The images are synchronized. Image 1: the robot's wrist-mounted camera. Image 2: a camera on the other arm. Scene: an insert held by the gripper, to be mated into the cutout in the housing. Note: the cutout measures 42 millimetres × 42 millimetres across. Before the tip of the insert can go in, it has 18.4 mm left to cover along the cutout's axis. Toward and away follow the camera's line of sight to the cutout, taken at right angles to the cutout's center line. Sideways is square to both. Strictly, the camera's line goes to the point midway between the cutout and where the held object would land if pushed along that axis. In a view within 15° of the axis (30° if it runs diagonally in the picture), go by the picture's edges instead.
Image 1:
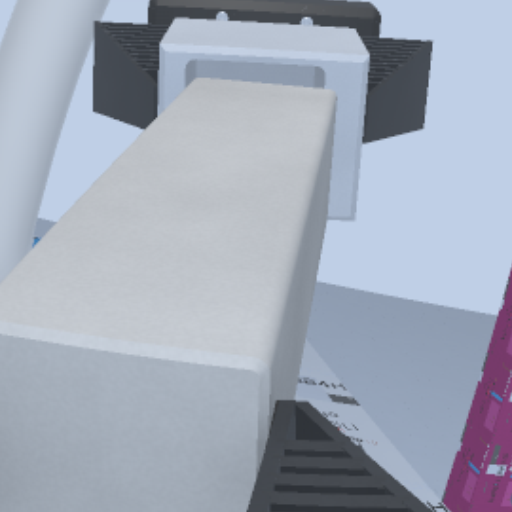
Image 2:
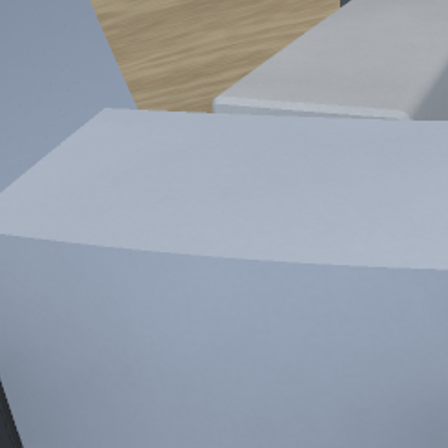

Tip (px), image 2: [310, 202]
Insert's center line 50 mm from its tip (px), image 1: [230, 216]
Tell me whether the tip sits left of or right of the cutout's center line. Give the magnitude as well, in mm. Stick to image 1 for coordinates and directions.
Right, 2.7 mm
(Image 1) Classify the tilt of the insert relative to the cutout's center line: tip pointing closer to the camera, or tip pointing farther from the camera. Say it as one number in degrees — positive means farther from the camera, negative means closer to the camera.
1
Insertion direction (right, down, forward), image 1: [-0.13, -0.27, 0.95]
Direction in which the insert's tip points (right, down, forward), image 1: [0.01, -0.25, 0.97]
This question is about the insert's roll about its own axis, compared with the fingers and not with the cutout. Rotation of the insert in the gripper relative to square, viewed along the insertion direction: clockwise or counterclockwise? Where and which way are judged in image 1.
Clockwise
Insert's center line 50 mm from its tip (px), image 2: [378, 116]
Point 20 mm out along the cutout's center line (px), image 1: [251, 150]
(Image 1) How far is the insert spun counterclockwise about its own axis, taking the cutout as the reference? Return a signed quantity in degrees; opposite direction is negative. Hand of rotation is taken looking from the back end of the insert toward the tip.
0
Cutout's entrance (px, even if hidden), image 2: [304, 244]
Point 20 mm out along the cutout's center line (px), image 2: [325, 196]
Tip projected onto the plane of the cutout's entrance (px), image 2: [289, 247]
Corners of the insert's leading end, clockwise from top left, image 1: [197, 80], [333, 92], [323, 221], [192, 208]
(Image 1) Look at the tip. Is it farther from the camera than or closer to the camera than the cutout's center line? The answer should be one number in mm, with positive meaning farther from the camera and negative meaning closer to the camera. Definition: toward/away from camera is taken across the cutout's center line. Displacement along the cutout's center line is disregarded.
0.9
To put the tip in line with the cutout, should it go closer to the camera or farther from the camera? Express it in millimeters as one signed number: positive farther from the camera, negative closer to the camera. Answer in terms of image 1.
-0.9
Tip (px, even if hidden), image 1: [260, 152]
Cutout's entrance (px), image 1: [252, 130]
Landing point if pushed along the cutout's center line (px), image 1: [260, 133]
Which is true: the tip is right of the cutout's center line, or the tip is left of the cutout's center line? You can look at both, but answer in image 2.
Left
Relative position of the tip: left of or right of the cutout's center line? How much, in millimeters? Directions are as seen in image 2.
Left, 2.1 mm
